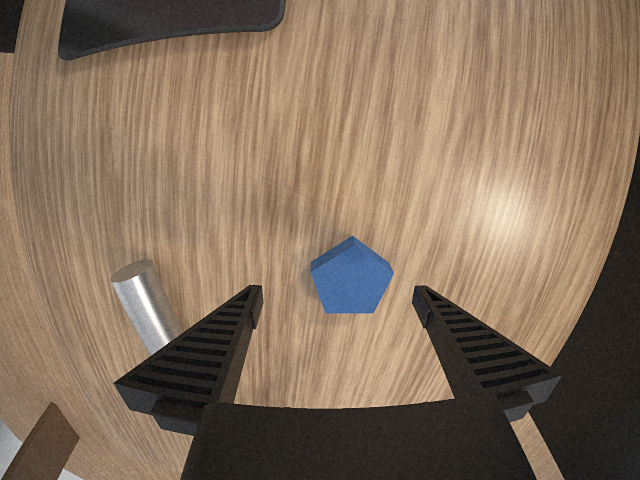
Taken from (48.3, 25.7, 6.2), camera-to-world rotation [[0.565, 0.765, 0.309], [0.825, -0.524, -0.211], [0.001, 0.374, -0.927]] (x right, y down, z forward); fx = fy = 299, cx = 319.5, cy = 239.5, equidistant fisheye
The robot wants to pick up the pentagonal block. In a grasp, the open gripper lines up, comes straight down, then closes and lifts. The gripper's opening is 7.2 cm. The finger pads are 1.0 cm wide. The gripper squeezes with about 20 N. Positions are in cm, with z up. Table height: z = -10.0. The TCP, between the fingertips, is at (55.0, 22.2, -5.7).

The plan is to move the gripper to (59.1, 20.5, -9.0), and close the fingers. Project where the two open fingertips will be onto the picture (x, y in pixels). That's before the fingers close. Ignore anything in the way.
(292, 323) and (402, 322)

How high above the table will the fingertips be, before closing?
1.0 cm

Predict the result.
The fingers miss it, and close on air.

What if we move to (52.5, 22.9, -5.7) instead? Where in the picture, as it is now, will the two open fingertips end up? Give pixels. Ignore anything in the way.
(240, 245) and (403, 247)

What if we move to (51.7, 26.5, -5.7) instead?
(296, 183) and (462, 189)
